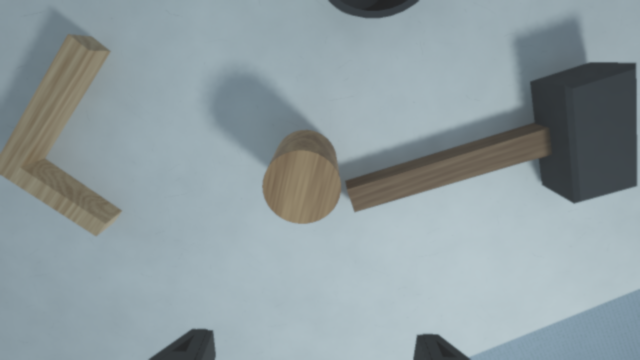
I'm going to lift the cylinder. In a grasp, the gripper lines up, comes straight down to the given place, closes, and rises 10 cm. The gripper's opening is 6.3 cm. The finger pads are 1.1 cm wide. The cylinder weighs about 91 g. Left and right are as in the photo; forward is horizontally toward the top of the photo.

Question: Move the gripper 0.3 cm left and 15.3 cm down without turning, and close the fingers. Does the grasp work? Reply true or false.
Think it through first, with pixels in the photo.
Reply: Open fingertips: (271, 179) and (356, 181)
Their height above the table: 4.5 cm
Way in: a finger hits the cylinder at (265, 196).
Answer: false

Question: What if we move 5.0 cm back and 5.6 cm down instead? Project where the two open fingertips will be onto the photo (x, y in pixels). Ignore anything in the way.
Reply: (257, 331) and (377, 334)

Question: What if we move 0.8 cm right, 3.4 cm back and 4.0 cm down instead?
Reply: (265, 330) and (401, 333)

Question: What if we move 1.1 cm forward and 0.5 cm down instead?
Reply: (216, 303) and (413, 307)
